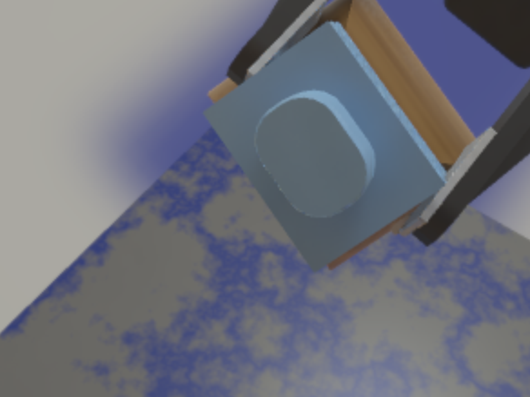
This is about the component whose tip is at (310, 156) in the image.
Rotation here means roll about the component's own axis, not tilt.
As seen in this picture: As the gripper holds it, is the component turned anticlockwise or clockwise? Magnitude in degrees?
15° clockwise
